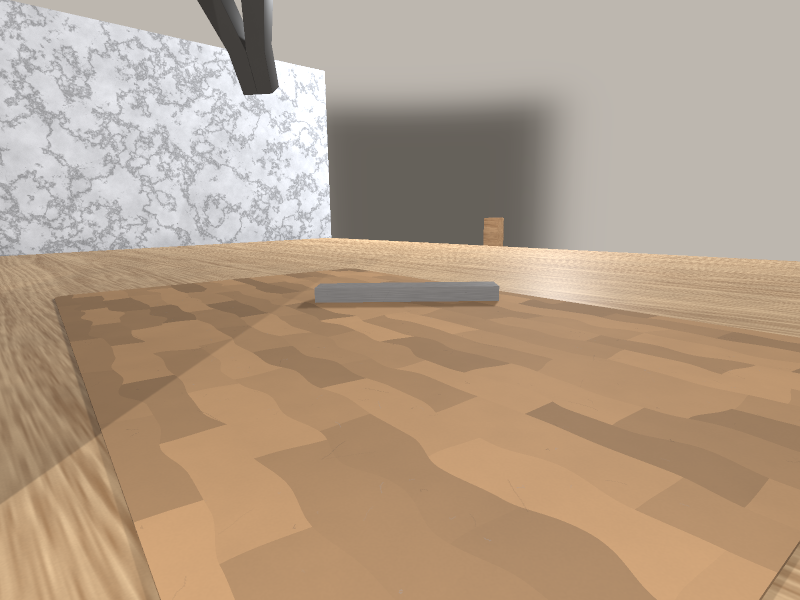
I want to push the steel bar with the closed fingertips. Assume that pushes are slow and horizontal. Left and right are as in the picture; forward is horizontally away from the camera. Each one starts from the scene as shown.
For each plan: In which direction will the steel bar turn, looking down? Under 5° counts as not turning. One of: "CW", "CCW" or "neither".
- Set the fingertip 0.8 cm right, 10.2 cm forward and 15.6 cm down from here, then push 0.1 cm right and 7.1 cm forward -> CW
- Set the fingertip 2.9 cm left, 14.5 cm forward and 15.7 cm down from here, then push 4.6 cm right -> neither
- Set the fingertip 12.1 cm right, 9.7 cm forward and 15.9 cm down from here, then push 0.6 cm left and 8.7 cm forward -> CCW
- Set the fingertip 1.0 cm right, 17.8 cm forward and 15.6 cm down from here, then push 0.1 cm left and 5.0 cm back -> CCW
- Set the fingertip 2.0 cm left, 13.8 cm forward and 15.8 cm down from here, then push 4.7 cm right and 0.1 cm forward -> neither
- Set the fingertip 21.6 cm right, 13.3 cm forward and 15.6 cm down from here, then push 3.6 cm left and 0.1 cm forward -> neither
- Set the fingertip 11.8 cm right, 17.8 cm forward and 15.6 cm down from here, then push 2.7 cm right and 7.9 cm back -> CW
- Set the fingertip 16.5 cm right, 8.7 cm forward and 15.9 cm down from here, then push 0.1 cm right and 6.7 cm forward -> CCW
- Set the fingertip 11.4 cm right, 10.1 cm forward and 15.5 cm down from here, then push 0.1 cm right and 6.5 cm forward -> CCW
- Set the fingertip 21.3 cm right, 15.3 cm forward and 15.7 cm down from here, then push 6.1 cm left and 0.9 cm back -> neither
